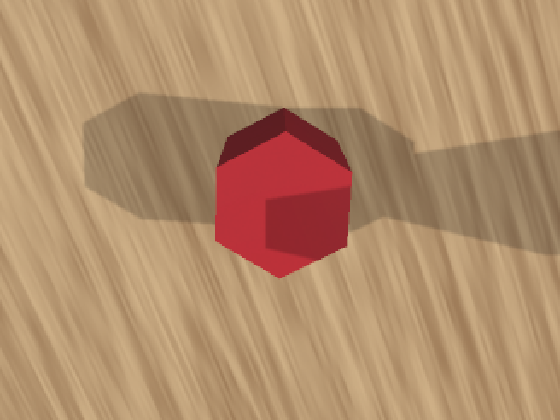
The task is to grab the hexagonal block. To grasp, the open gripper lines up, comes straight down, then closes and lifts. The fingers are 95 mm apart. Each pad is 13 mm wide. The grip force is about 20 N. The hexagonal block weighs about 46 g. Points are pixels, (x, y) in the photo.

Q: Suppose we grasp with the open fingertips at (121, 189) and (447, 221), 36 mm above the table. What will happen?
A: It's held firmly, and lifts cleanly.
